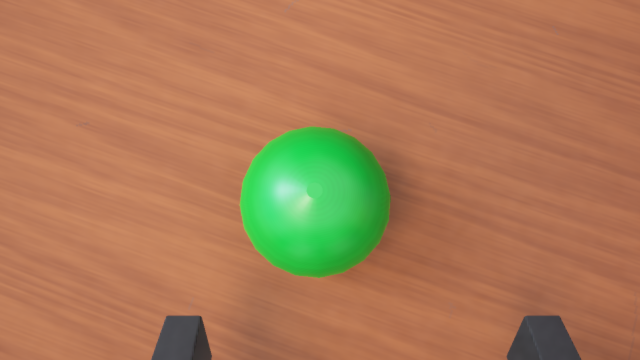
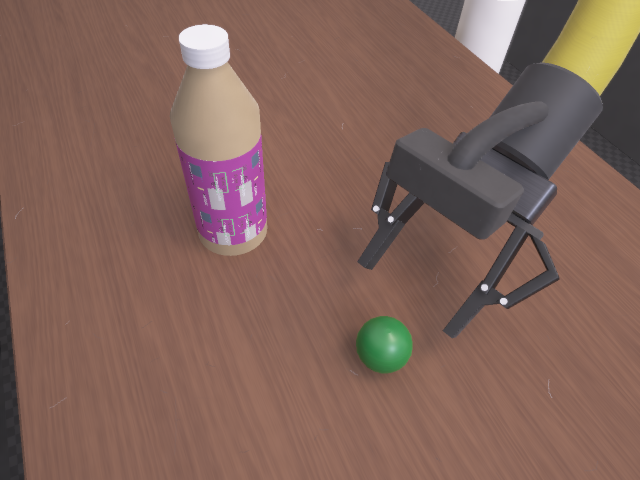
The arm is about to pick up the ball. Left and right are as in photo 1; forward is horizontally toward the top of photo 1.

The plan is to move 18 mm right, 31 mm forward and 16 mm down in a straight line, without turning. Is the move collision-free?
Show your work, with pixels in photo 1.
Path of the gripper's tip: (361, 337) to (416, 215)
Height above the table: 33 mm to 16 mm
After 25 mm, a finger hits the ball at (256, 242).
Answer: No
